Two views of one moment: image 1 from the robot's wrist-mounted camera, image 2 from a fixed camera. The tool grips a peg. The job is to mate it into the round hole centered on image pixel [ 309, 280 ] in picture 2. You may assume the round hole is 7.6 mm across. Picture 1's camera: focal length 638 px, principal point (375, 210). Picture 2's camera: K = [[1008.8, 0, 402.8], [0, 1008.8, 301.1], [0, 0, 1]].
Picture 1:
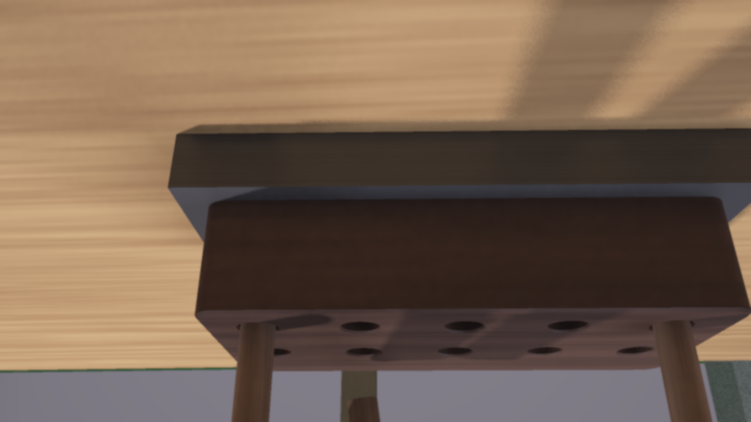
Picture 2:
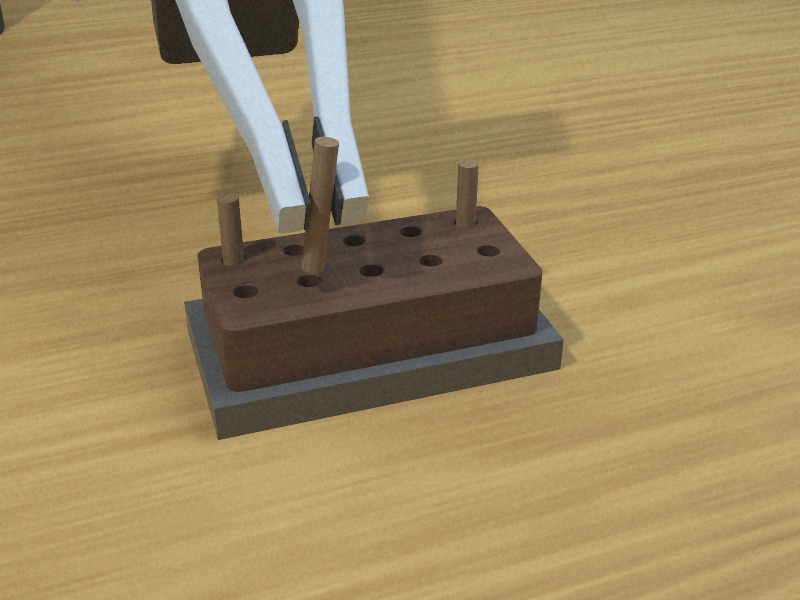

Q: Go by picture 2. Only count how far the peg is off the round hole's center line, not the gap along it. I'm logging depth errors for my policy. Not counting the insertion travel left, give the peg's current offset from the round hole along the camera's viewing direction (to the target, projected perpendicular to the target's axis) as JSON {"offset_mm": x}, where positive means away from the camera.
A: {"offset_mm": -7.4}

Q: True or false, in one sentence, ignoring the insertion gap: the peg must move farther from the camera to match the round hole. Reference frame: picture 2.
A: True, it must move farther from the camera.

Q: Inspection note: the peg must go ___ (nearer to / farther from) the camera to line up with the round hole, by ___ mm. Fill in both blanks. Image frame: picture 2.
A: Farther from, 7.4 mm

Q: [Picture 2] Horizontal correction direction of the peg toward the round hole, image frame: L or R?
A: L

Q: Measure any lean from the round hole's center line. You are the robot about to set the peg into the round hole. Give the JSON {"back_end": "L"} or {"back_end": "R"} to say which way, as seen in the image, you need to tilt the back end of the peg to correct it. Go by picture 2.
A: {"back_end": "L"}

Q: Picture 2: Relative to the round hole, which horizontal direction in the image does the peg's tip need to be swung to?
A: Right

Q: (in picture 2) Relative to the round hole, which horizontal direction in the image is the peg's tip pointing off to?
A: Left
